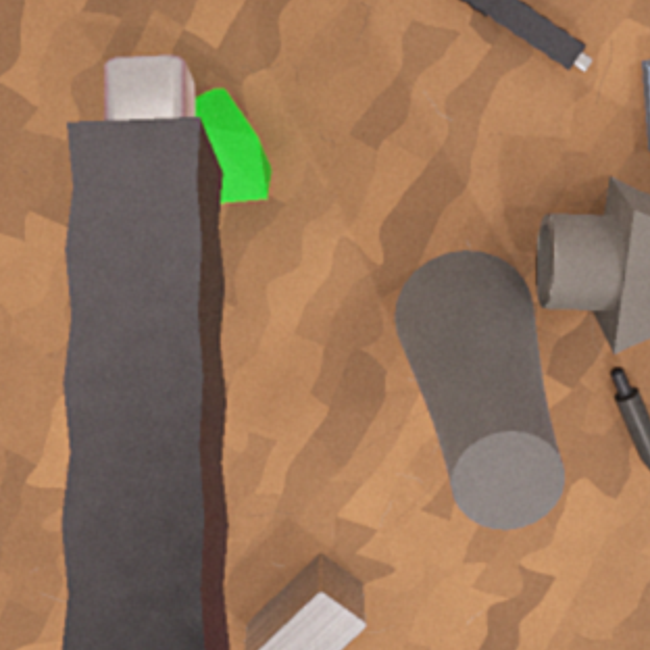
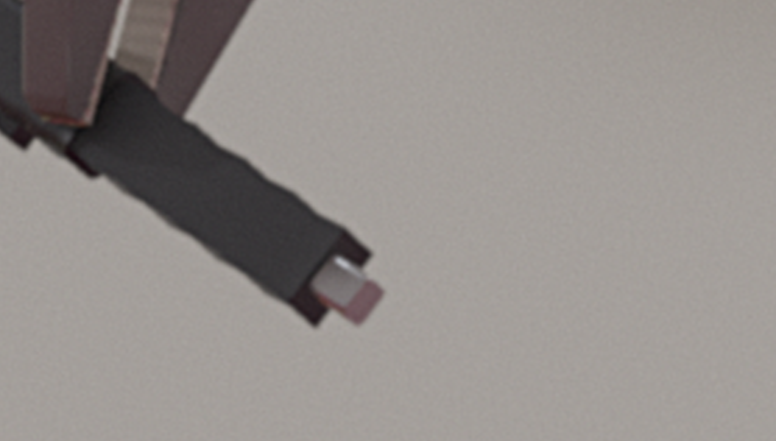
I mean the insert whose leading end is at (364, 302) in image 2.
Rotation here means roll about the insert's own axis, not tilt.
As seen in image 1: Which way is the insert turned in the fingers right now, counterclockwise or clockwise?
counterclockwise
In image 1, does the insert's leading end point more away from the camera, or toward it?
away
